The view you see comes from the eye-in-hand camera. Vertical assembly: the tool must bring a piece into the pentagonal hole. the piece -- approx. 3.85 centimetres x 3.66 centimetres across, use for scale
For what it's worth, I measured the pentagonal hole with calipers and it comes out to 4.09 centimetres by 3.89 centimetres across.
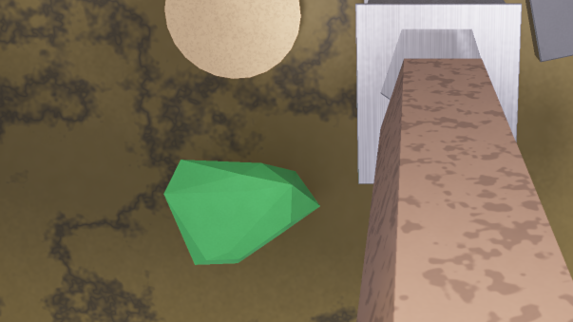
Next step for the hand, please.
It's lined up and straight, so slide it straight in.

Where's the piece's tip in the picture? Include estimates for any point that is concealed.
(442, 108)

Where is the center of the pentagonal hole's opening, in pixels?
(436, 75)

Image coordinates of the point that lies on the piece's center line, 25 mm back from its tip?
(445, 135)

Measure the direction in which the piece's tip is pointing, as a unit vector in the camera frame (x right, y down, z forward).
[0.01, -0.23, 0.97]

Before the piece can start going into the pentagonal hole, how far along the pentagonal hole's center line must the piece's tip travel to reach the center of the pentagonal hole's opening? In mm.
Can't tell exactly when looking along the axis: roughly 27 to 55 mm. A look from the side would help.

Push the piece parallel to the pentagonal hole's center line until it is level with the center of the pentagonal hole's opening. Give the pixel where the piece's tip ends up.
(436, 76)
